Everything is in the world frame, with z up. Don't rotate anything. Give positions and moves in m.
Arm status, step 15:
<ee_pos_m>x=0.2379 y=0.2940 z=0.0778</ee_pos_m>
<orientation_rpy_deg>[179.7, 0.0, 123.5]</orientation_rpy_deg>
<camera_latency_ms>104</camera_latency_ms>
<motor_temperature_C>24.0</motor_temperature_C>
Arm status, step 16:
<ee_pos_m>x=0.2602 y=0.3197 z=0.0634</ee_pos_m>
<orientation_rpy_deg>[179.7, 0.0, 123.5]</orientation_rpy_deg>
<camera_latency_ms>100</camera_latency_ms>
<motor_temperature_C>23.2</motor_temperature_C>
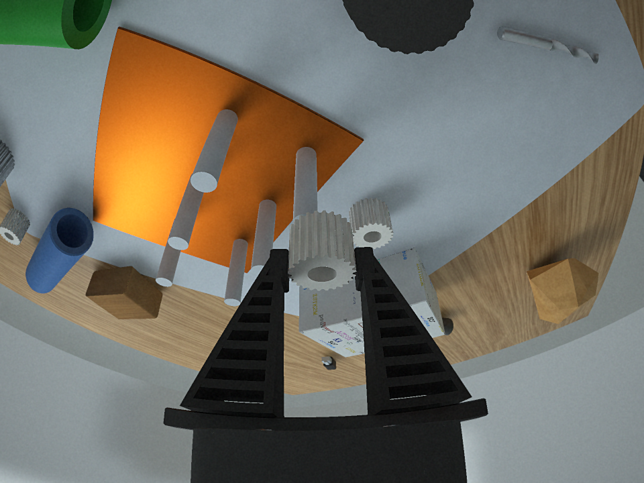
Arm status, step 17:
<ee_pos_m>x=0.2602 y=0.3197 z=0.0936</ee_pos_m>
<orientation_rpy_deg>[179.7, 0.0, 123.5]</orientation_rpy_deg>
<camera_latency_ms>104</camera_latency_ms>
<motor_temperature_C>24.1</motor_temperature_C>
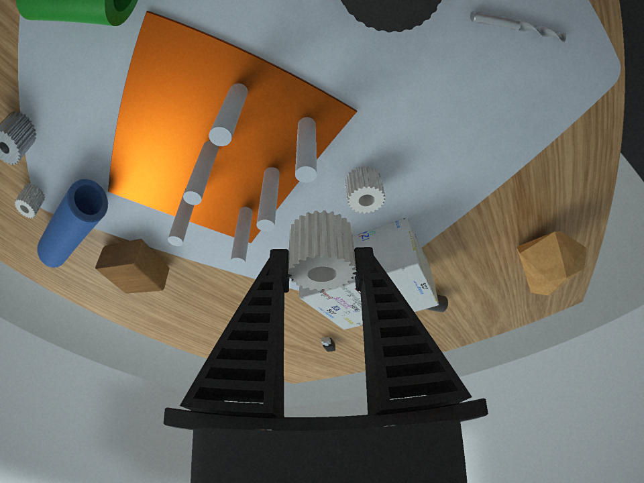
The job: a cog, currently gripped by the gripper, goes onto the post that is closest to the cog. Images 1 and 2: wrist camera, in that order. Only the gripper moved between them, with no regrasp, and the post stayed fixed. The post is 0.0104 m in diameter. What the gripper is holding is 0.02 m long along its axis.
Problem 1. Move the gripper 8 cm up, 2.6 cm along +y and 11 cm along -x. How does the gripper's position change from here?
x=-0.1100 y=0.0260 z=0.0800
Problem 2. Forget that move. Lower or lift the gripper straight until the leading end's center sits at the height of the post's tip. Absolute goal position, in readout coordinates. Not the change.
x=0.2602 y=0.3197 z=0.0586
